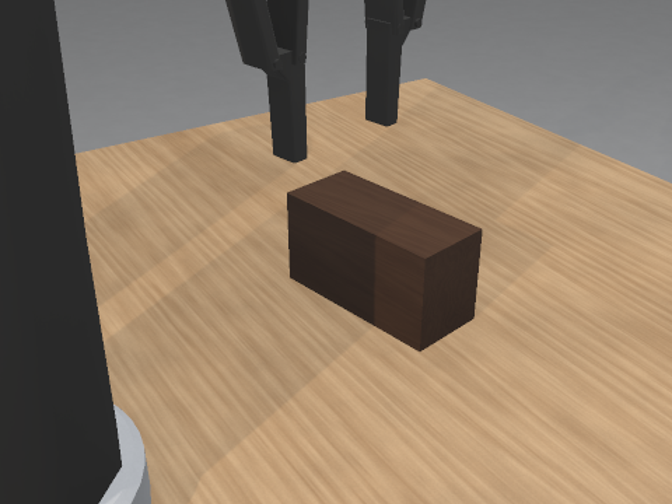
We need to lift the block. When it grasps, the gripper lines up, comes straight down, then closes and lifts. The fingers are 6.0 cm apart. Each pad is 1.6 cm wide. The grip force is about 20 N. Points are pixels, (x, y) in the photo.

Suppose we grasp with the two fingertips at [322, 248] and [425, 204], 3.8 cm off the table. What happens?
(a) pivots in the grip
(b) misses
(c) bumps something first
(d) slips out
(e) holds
e
